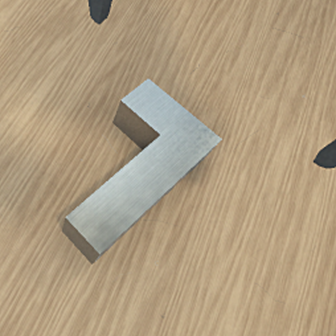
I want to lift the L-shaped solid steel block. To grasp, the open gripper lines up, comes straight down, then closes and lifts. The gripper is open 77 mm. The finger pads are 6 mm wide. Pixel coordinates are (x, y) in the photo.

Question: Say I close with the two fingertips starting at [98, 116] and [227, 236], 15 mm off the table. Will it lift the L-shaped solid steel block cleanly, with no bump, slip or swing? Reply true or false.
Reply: true
